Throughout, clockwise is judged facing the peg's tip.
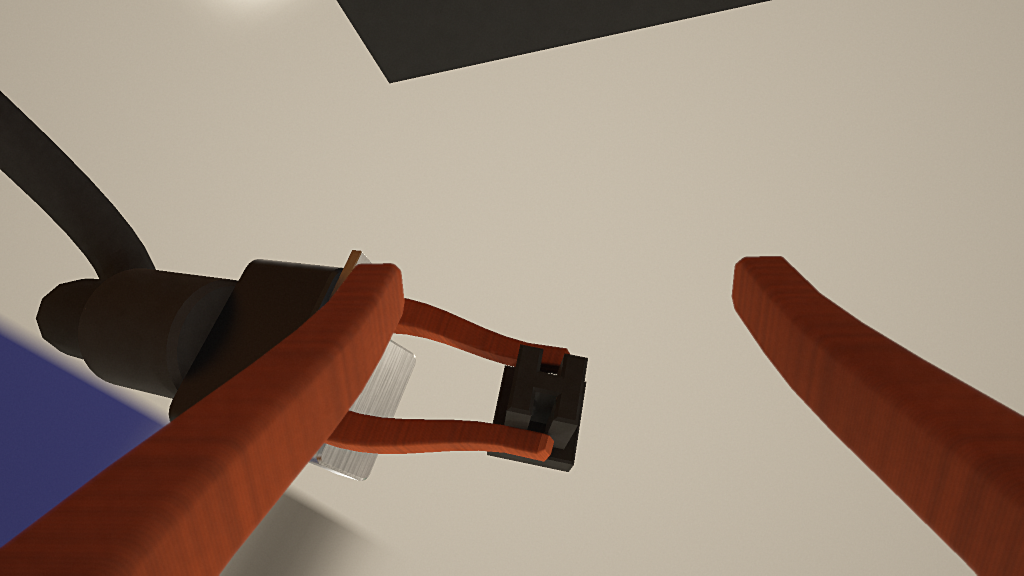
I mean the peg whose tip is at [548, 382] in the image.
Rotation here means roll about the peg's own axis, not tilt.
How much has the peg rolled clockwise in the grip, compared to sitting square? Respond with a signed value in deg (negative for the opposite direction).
-6
